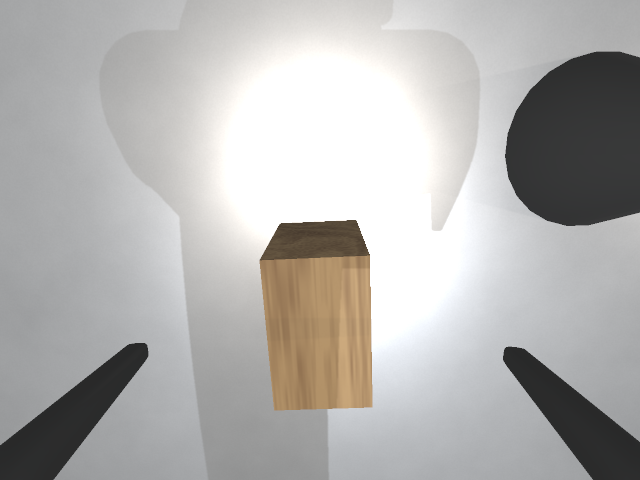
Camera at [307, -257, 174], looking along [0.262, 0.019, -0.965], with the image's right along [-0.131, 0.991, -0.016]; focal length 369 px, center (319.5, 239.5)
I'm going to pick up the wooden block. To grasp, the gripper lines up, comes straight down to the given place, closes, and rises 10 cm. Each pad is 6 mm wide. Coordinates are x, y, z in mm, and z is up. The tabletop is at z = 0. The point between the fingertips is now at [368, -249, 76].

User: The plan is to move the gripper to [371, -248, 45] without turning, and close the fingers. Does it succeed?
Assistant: Yes

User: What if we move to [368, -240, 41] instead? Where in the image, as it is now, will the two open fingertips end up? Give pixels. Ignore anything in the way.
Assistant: [212, 303] and [483, 306]

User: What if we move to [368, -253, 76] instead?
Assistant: [134, 348] and [490, 352]

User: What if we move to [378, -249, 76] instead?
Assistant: [147, 378] and [495, 382]
